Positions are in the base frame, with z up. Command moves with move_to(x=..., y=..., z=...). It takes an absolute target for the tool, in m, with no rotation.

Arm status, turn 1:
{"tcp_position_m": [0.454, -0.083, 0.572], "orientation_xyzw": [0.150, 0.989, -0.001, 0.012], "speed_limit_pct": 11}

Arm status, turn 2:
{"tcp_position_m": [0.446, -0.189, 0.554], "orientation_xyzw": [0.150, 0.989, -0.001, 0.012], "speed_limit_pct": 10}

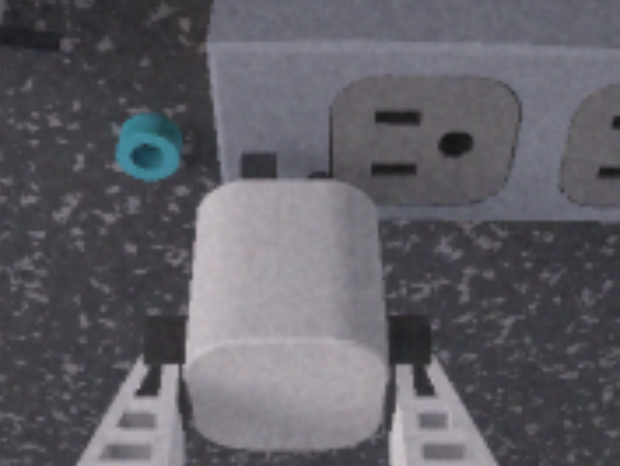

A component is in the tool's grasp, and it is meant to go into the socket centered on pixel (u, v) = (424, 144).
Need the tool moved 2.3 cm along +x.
move_to(x=0.469, y=-0.189, z=0.554)
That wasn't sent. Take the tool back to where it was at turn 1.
move_to(x=0.454, y=-0.083, z=0.572)
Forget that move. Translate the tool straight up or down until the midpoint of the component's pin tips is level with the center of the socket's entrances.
move_to(x=0.446, y=-0.189, z=0.552)
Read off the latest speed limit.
10%
